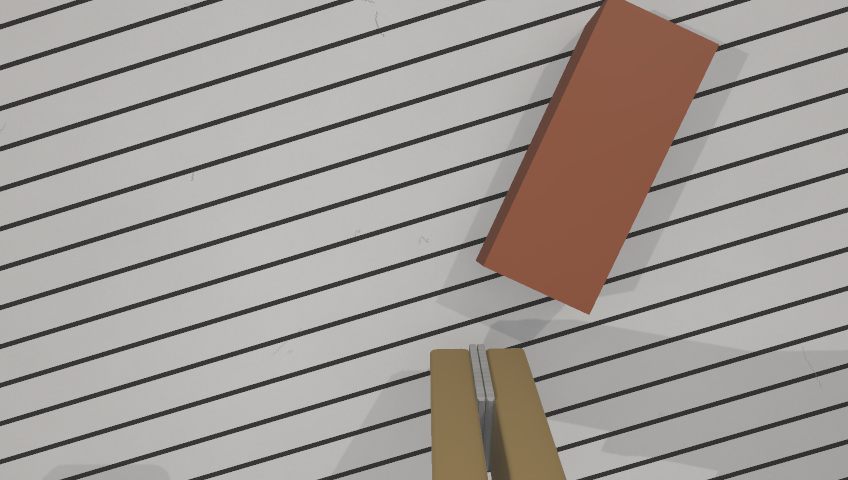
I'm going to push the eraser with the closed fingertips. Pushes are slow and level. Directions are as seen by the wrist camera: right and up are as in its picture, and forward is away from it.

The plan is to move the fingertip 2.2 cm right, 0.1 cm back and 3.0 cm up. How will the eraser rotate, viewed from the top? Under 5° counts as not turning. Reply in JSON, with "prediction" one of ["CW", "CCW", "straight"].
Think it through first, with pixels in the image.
The push goes from [474, 378] to [578, 243].
In the image, it goes mostly up.
The center of mass is at [587, 161].
The push's line passes right of the center of mass.
Pushing up, right of the center of mass, turns it counterclockwise.
Answer: {"prediction": "CCW"}
